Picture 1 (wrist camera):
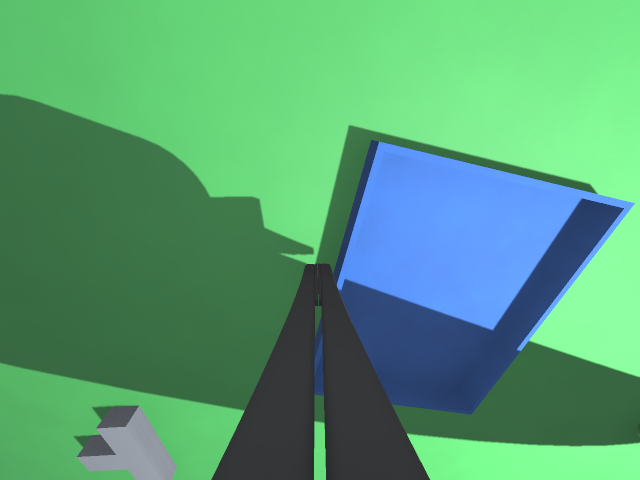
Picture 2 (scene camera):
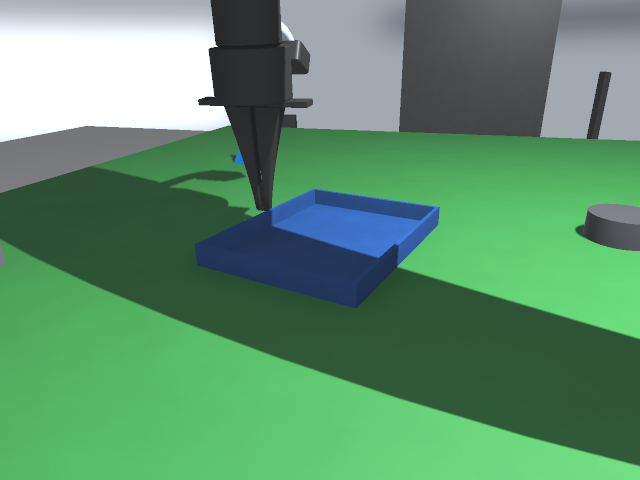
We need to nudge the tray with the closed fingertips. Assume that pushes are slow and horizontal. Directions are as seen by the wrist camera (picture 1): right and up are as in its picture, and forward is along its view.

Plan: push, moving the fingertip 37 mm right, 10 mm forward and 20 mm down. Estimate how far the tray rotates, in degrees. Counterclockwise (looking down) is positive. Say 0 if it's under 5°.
0

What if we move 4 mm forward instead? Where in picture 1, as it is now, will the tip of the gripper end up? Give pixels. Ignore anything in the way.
(317, 265)

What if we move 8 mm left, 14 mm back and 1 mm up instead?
(304, 267)

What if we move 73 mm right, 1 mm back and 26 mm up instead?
(427, 227)

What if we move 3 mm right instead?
(321, 266)
